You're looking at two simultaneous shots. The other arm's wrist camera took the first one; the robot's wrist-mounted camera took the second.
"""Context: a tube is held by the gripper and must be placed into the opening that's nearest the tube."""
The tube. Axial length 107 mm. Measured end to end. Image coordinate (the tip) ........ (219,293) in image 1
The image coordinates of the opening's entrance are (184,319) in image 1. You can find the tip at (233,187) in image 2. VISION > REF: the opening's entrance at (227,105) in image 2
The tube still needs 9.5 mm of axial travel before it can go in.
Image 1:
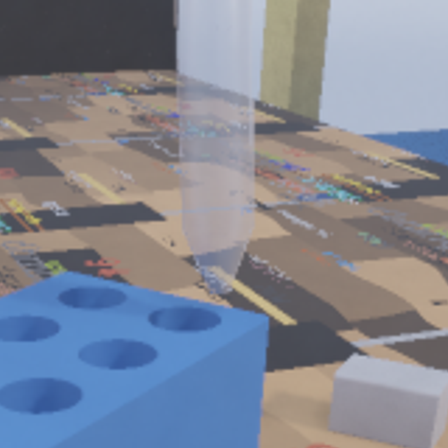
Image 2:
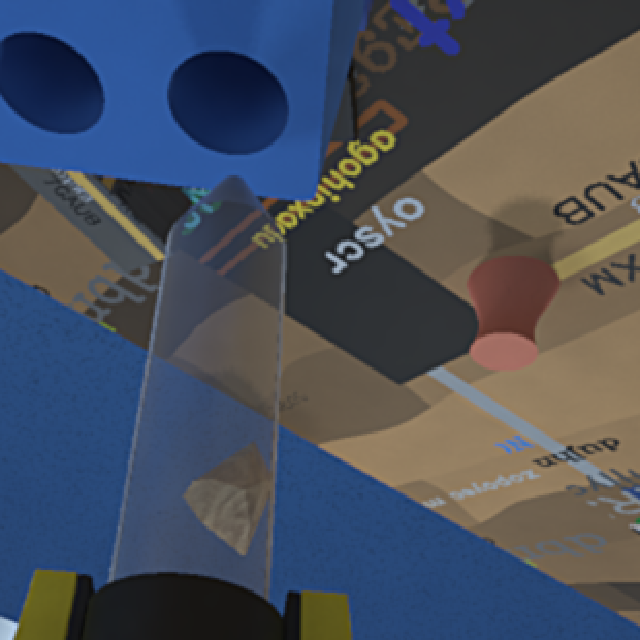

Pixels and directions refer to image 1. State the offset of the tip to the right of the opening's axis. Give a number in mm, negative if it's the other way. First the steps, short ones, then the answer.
Tip at (219,293), opening at (184,319)
Gap along the axis ≈ 9.5 mm
Pushed straight in, it lands at (218,322)
Its miss has a component of 33.8 px right
Scale that way ≈ 3.17 px/mm
Offset = 33.8 / 3.17 = 10.7 mm
Answer: 10.7
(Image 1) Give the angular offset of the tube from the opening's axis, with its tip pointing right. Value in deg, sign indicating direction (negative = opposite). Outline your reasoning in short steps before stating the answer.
Tip at (219,293)
50 mm back along its center line: (215,119)
If it were straight, that would be at (228,120)
The difference has a component of 12.6 px left
At about 3.47 px/mm, that's 12.6 / 3.47 = 3.6 mm
Its tail end leans asin(3.6 / 50) = 4° that way, so its tip points right
Answer: 4
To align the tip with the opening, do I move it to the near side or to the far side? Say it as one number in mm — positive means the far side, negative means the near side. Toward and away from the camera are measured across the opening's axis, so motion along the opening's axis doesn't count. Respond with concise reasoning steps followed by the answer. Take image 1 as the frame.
Image 1: tip at (219,293), opening at (184,319)
Image 2: tip at (233,187), opening at (227,105)
Let g be the gap along the axis, d the offset away from image 1's camera, and s the offset to the right in image 1
s ≈ 10.7 mm
In image 1 it looks 8.0 mm out along the axis: 0.94 g + 0.33 d - 0.01 s = 8.0
In image 2 it looks 13.2 mm out along the axis: 0.68 g - 0.54 d + 0.5 s = 13.2
Solving: g = 9.5 mm, d = -2.5 mm
Answer: 2.5
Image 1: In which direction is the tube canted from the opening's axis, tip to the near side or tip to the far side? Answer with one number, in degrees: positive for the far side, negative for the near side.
-14
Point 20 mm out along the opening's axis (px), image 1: (186,256)
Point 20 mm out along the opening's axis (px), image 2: (201,184)
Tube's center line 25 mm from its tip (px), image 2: (223,272)
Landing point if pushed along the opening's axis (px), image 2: (244,151)
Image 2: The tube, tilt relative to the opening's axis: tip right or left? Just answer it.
Left
